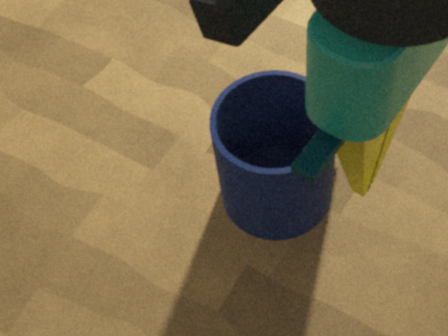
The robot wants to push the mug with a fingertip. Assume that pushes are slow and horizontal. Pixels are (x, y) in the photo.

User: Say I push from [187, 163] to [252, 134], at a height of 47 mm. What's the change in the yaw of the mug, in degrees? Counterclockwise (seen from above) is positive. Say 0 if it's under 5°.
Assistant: -28
